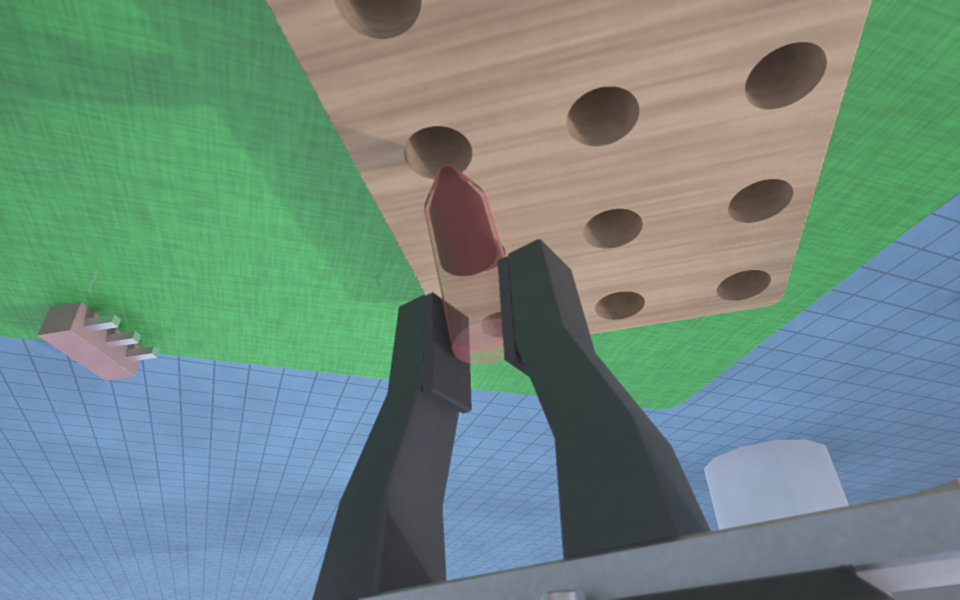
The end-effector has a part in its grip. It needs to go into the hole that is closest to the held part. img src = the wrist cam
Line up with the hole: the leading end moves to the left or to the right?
left
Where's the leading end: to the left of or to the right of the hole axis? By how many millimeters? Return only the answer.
1.9 mm right
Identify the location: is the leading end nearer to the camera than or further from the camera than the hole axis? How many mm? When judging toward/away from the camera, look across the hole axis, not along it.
1.0 mm further
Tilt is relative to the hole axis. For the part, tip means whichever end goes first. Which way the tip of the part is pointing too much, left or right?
It points too much to the left.
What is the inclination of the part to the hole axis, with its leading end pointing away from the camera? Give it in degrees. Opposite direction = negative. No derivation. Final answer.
+4
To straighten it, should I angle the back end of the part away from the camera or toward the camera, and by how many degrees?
Away from the camera, 4 degrees
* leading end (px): (446, 169)
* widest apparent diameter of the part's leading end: 15 px
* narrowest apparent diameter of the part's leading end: 12 px
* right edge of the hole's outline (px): (472, 154)
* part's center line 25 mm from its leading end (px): (465, 244)
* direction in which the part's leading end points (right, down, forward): [-0.19, -0.77, 0.61]
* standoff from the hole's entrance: 4.2 mm
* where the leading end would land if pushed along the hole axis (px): (446, 157)
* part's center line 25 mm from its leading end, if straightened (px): (447, 250)
